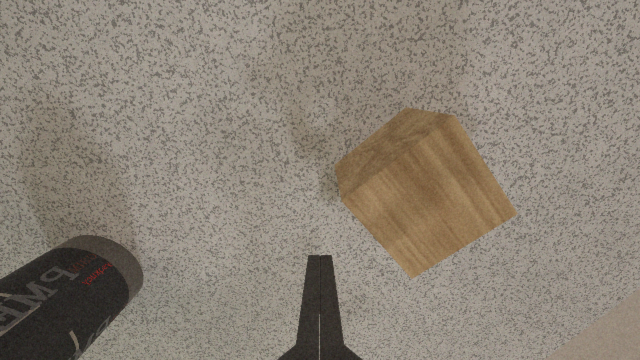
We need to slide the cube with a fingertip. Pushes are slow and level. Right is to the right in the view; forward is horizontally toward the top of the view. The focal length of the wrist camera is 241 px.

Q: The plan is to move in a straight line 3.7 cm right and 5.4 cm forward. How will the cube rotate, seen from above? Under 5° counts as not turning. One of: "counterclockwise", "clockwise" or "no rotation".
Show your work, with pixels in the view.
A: The push goes from (320, 264) to (400, 167).
In the view, it goes mostly up.
The center of mass is at (408, 184). Projected to the push's height, it's at (419, 195).
The push's line passes left of the center of mass.
Pushing up, left of the center of mass, turns it clockwise.
Answer: clockwise

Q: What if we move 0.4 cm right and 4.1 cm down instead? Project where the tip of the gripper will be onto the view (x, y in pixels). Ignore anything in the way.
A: (326, 224)

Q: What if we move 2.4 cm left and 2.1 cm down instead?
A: (281, 241)
